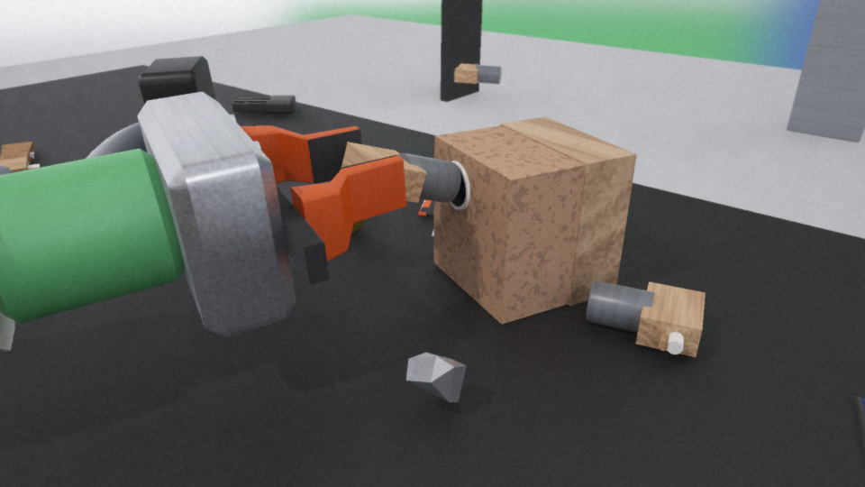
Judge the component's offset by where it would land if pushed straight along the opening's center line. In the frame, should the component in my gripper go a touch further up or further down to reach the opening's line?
down
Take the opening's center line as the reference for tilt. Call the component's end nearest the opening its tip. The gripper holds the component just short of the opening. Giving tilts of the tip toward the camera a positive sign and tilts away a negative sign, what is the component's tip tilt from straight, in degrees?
-7°
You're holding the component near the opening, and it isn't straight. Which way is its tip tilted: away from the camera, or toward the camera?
away
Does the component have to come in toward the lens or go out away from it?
out
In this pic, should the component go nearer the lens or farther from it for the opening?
Farther
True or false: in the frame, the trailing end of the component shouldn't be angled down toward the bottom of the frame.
False
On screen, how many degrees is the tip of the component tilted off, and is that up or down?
16°, down
